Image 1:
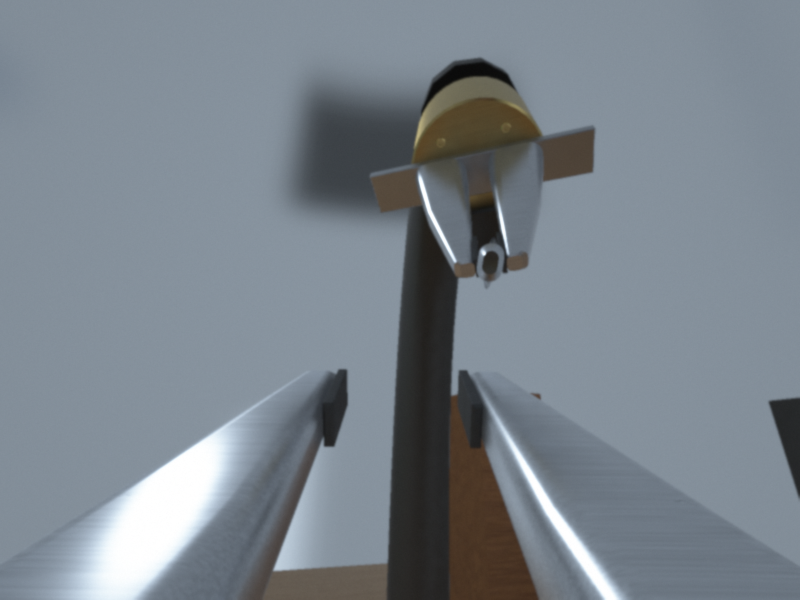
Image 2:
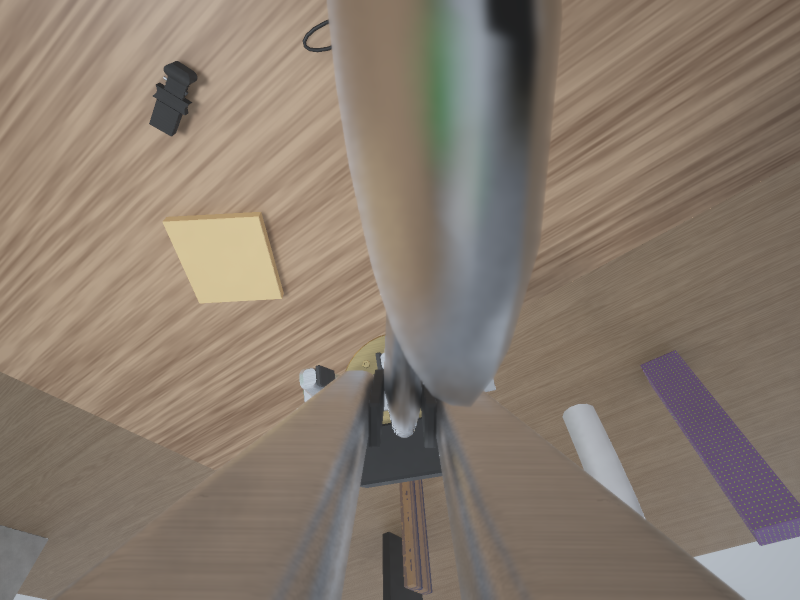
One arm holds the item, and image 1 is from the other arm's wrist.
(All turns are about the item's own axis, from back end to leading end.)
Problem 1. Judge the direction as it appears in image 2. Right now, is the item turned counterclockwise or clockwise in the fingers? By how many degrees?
Counterclockwise, 16°
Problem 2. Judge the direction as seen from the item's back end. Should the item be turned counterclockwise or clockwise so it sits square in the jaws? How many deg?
Clockwise, 16°
